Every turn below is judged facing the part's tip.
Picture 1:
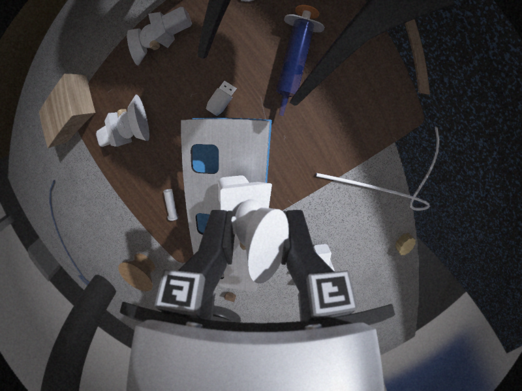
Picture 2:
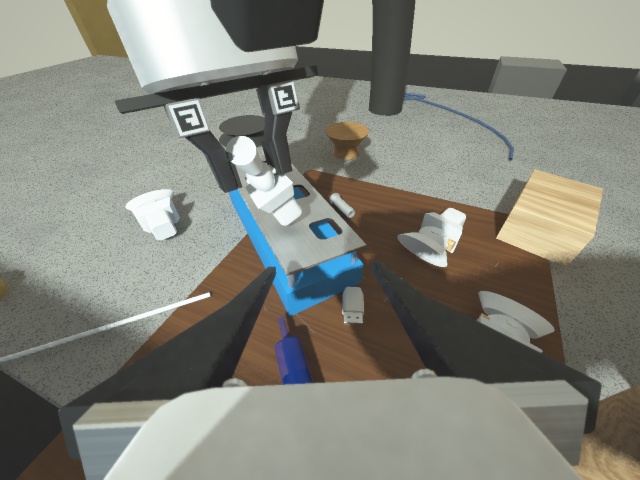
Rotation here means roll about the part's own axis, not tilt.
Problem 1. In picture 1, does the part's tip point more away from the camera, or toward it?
Away
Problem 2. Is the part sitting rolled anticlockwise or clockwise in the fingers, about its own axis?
Anticlockwise
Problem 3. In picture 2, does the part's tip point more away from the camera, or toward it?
Away
